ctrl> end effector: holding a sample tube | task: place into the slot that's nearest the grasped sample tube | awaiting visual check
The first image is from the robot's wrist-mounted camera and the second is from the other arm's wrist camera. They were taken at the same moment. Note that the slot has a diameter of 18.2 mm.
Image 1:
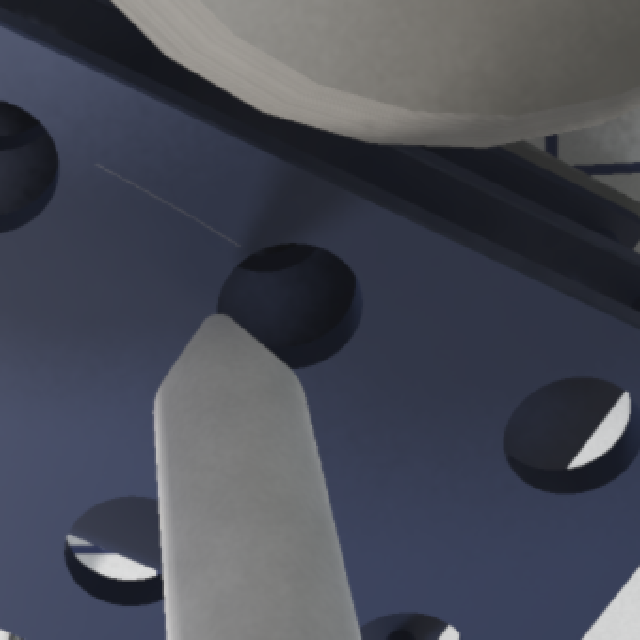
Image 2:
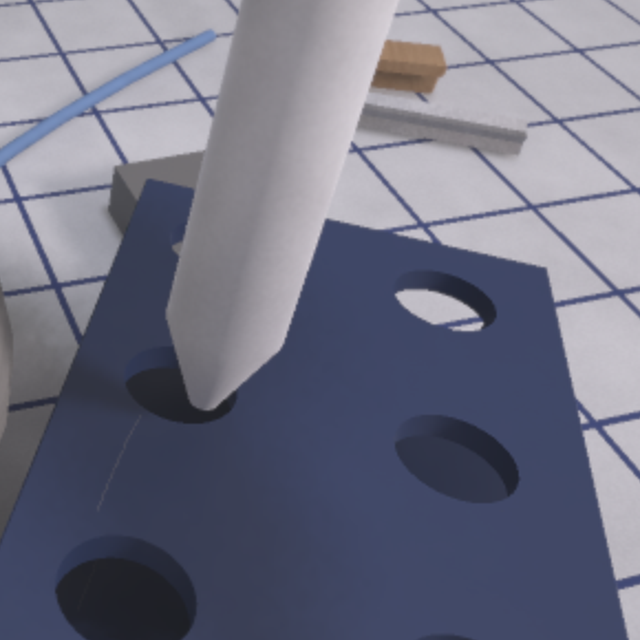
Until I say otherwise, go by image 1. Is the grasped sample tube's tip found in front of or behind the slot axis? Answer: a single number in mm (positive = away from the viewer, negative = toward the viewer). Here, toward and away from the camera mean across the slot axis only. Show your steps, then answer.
Image 1: leading end at [218, 328], slot at [290, 307]
Image 2: leading end at [203, 400], slot at [180, 383]
Let g be the gap along the axis, d the offset away from image 1's camera, and s the offset to the right in image 1
s ≈ -9.1 mm
In image 1 it looks 0.6 mm out along the axis: 0.56 g + 0.83 d + 0.04 s = 0.6
In image 2 it looks 3.8 mm across the axis (right is positive): 0.78 d - 0.63 s = 3.8
Solving: g = 5.4 mm, d = -2.5 mm
Final answer: -2.5
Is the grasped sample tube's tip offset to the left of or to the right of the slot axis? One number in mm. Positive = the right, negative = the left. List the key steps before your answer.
Leading end at [218, 328], slot at [290, 307]
Gap along the axis ≈ 5.3 mm
Pushed straight in, it lands at [214, 304]
Its miss has a component of 73.5 px to the left
Scale that way ≈ 8.05 px/mm
Offset = 73.5 / 8.05 = 9.1 mm
Final answer: -9.1
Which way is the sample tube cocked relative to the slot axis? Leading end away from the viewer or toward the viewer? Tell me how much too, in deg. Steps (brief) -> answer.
If it were straight, the sample tube would be seen about 34° from end-on
It's seen about 35° from end-on
Its rear end leans 35 - 34 = 1° away from the viewer, so its leading end points toward the viewer
Final answer: 1° toward
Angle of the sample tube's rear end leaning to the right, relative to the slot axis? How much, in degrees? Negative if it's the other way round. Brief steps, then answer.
Leading end at [218, 328]
30 mm back along its center line: [244, 509]
If it were straight, that would be at [246, 506]
The difference has a component of 2.6 px to the left
At about 10.16 px/mm, that's 2.6 / 10.16 = 0.3 mm
Its rear end leans asin(0.3 / 30) = 1° that way, so its leading end points to the right
Final answer: -1
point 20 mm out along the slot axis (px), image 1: [316, 410]
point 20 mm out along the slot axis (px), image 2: [204, 284]
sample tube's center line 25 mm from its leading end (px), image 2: [241, 266]
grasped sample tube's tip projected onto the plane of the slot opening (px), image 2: [196, 425]
